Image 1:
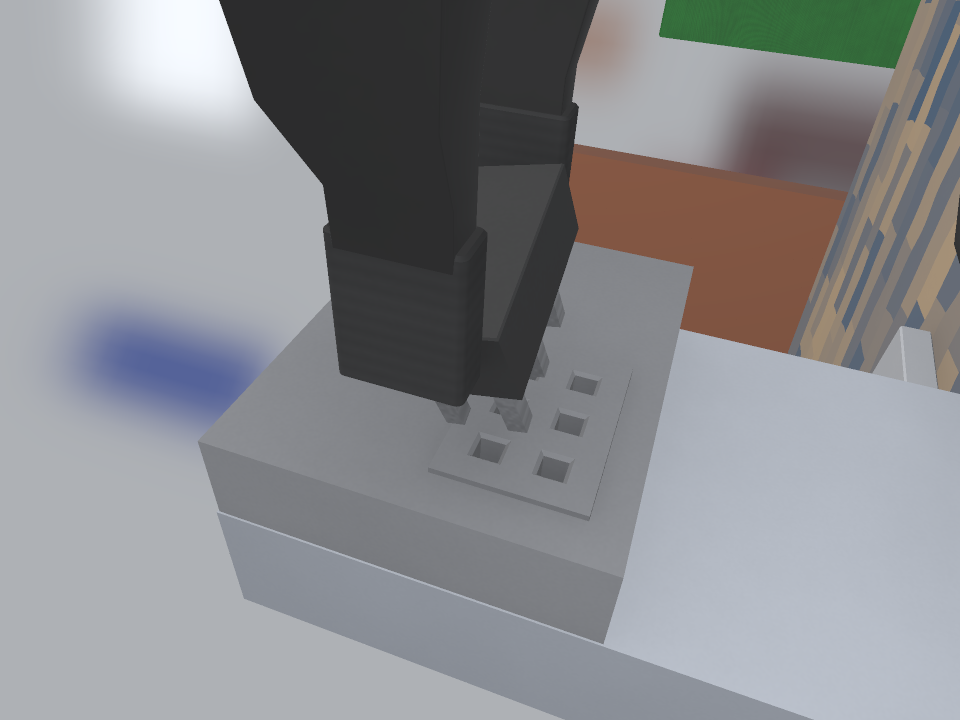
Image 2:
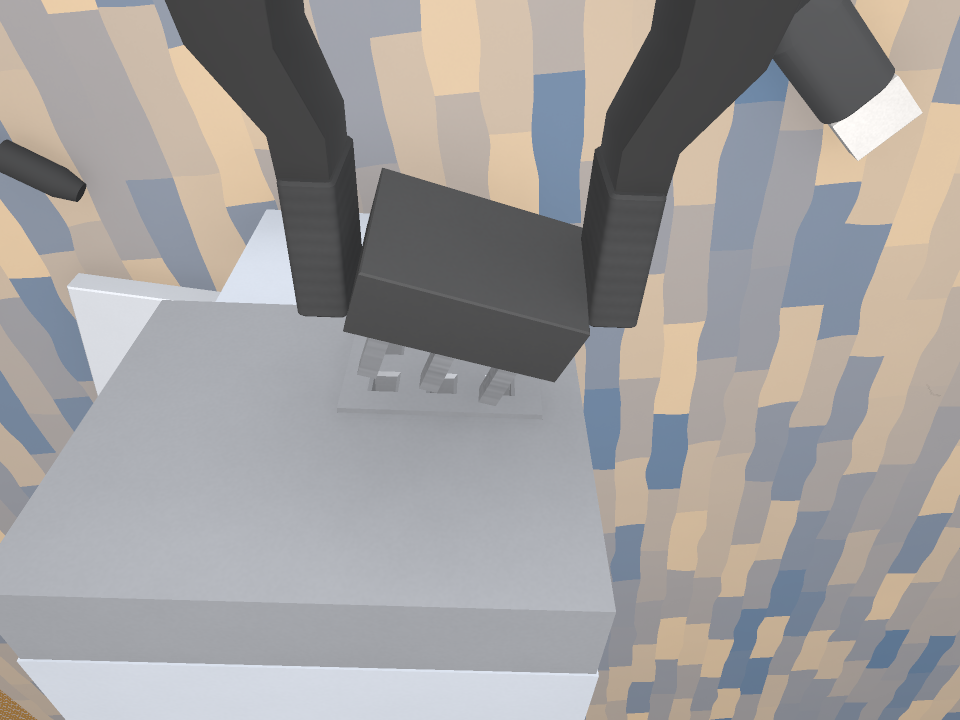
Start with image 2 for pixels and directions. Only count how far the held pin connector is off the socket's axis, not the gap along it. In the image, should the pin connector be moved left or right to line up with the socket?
Right

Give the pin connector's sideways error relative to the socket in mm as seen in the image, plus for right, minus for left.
-2 mm

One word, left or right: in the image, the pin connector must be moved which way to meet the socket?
right

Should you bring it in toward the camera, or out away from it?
Out away from it

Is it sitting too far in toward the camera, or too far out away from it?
Too far in toward the camera

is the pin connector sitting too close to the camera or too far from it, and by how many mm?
too close to the camera, 7 mm

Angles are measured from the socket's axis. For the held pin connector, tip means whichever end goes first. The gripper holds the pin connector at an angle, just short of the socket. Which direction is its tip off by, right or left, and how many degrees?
Left, 15.5 degrees

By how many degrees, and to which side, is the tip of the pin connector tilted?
15.5° to the left

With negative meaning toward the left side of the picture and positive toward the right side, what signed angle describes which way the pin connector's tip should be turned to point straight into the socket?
+15.5°

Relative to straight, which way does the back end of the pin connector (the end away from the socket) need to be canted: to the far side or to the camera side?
Far side

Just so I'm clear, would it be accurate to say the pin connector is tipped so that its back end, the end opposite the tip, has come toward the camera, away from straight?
Yes

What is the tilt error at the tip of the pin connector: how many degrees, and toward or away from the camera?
14.7° away from the camera
